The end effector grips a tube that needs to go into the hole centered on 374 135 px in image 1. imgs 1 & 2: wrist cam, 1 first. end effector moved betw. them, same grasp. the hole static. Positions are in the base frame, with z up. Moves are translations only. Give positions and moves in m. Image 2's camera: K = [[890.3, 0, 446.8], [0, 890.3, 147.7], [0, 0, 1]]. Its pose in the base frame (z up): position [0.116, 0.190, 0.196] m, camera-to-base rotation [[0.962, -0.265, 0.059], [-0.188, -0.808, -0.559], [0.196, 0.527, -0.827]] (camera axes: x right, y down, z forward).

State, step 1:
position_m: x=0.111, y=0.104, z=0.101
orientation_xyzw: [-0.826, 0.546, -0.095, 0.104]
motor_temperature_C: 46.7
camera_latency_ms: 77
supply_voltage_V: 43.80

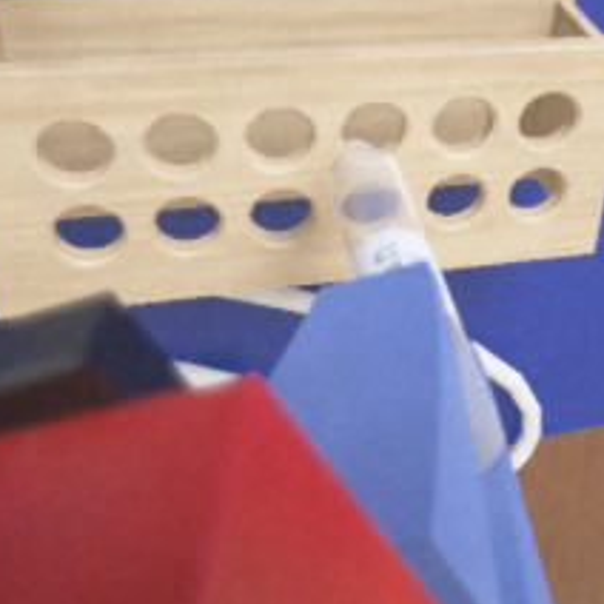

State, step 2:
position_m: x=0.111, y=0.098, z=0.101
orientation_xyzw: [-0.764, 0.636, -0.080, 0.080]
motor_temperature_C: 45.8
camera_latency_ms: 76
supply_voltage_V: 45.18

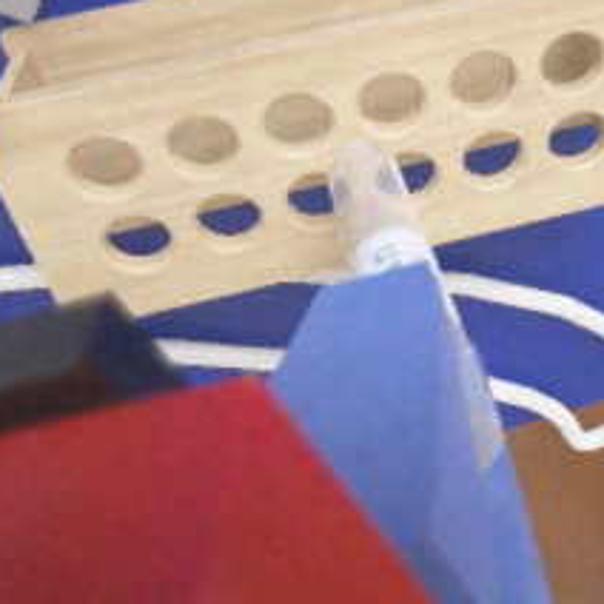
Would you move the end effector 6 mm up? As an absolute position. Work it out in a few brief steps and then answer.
Now at x=0.111, y=0.098, z=0.101
Move by x=0.000, y=0.000, z=0.006
x: 0.111 + 0.000 = 0.111
y: 0.098 + 0.000 = 0.098
z: 0.101 + 0.006 = 0.107
Answer: x=0.111, y=0.098, z=0.107

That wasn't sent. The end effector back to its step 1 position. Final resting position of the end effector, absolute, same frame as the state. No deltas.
x=0.111, y=0.104, z=0.101
